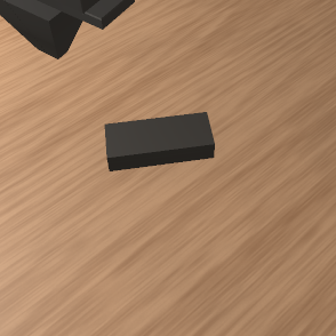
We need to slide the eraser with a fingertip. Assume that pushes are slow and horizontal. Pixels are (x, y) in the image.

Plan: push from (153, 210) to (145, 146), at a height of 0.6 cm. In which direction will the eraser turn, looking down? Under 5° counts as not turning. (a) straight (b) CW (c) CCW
b
